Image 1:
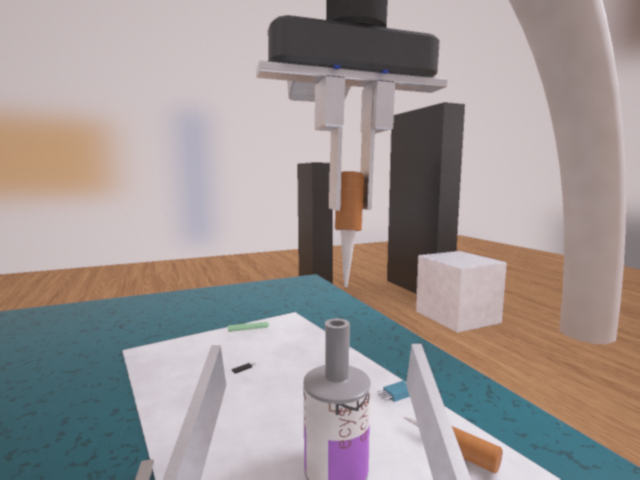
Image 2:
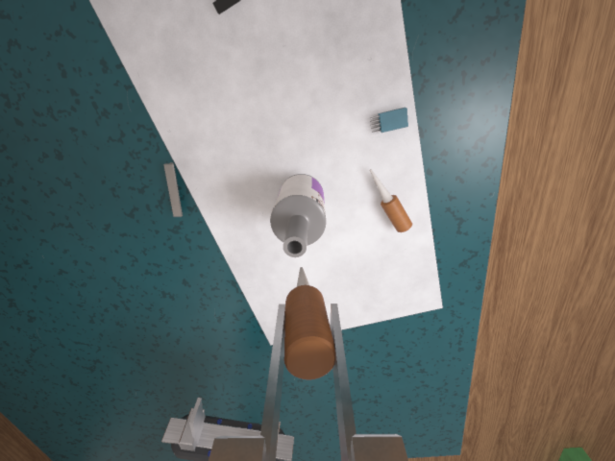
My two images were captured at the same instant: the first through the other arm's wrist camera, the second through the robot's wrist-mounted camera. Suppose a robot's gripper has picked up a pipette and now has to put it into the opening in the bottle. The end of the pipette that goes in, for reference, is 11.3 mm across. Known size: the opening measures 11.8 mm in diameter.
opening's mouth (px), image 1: [337, 323]
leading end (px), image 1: [345, 286]
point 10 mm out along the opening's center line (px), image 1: [337, 310]
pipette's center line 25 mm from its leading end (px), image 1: [347, 253]
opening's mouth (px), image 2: [294, 247]
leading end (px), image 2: [301, 268]
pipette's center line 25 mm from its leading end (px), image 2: [303, 286]
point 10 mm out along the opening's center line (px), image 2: [293, 254]
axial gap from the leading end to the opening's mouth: 28 mm
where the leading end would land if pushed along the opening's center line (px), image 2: [303, 248]
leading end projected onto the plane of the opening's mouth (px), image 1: [345, 322]
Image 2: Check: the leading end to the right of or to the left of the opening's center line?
right
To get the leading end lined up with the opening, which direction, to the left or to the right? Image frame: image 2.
left
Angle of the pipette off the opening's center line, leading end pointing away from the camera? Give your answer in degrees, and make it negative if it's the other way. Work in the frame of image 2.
10
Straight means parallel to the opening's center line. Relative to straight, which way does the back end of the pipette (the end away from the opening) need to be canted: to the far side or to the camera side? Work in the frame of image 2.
Far side
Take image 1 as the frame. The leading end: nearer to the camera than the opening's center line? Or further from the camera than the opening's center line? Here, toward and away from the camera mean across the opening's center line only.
further
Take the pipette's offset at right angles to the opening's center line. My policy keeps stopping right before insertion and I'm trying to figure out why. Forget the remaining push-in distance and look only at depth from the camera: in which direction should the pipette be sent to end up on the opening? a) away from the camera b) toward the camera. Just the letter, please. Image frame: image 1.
b
